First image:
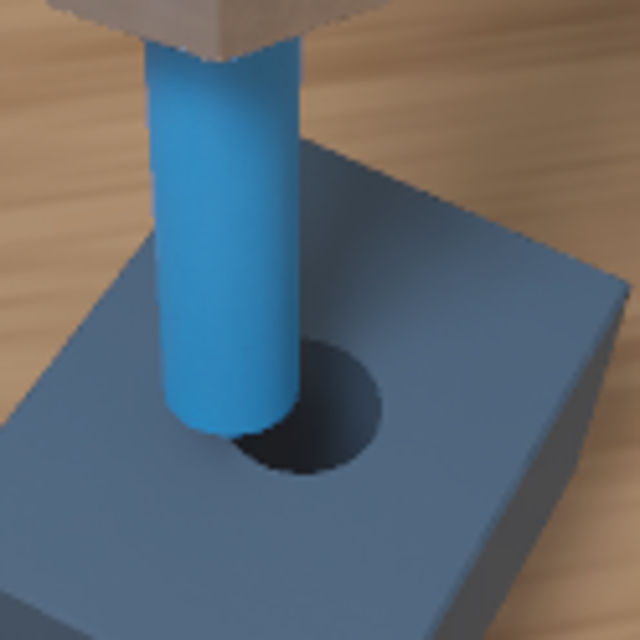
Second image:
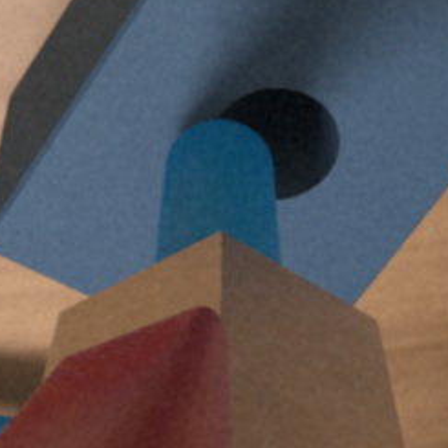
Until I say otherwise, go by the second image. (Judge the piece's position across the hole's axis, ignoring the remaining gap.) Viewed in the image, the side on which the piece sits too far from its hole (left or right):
Left
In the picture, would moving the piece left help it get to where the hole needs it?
No
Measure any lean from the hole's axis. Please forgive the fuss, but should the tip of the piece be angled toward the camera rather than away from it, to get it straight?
Yes
